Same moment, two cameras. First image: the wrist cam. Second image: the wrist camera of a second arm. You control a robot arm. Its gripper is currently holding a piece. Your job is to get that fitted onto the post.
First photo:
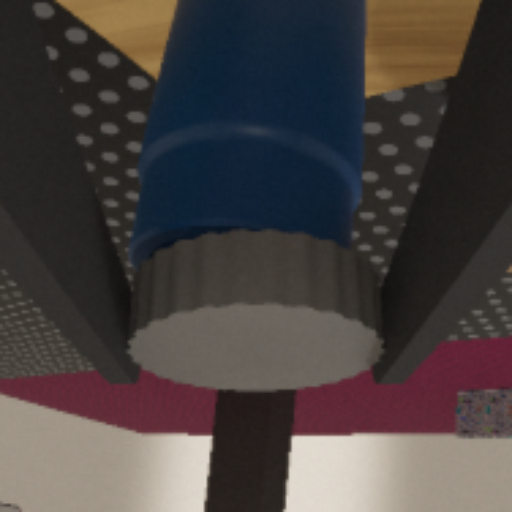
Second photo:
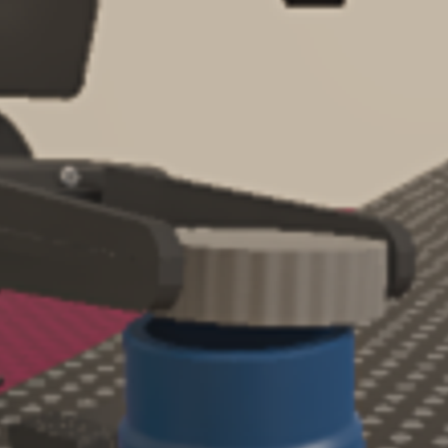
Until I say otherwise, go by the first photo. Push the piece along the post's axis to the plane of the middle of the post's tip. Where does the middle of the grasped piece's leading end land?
[257, 278]
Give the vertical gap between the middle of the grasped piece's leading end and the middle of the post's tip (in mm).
3.0 mm
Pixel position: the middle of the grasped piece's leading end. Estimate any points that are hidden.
[256, 292]
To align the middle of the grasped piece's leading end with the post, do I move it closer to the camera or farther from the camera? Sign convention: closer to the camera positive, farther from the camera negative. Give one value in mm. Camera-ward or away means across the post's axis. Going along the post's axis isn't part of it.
0.5
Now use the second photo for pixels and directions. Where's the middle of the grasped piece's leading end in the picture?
[257, 308]
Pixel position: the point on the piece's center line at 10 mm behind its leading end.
[258, 256]
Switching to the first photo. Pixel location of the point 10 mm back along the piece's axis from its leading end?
[256, 339]
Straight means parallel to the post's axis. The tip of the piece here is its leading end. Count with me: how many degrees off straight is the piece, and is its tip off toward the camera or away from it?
4 degrees, away from the camera.
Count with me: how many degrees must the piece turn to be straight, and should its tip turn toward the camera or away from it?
4 degrees, toward the camera.
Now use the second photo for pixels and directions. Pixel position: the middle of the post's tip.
[238, 325]
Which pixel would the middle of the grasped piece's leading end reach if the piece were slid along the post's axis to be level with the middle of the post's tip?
[257, 323]
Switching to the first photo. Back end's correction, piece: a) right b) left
b
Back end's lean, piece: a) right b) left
a
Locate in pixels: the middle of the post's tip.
[237, 275]
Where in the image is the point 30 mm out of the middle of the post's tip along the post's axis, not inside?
[220, 425]
